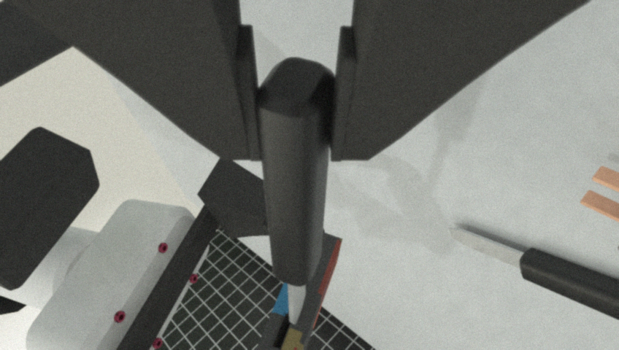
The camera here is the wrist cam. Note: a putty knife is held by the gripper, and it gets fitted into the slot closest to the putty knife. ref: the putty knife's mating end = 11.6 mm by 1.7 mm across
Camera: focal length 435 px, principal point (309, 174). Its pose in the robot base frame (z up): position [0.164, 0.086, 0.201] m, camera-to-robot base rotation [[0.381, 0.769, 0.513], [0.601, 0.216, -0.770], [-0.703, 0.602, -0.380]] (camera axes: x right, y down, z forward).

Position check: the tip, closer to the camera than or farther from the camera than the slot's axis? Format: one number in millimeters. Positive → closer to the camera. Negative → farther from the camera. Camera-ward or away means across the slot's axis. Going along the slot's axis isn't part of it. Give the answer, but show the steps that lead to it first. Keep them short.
Tip at (297, 316), slot at (283, 330)
Gap along the axis ≈ 0.8 mm
Pushed straight in, it lands at (297, 316)
Its miss has a component of 13.6 px farther from the camera
Scale that way ≈ 2.68 px/mm
Offset = 13.6 / 2.68 = 5.1 mm
Answer: -5.1

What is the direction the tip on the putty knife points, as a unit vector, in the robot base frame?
[0.88, -0.47, 0.10]

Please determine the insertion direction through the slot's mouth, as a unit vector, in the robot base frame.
[0.84, -0.53, 0.07]

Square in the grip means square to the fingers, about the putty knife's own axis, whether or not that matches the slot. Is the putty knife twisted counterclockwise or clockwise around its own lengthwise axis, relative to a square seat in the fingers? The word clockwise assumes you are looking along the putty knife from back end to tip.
Clockwise

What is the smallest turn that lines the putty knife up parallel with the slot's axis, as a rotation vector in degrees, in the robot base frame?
[1, 1, -4]

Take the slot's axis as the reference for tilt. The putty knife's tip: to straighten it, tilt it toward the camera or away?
Away, by 4°.

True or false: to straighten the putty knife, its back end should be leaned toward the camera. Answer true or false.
true

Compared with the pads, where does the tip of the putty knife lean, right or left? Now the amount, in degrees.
0°

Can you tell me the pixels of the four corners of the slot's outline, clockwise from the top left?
(285, 312), (293, 315), (280, 348), (272, 345)

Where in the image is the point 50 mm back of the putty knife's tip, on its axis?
(297, 250)

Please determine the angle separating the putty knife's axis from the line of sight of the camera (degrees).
21°

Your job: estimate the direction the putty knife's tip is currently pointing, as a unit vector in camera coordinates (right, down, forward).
[-0.02, 0.63, 0.77]
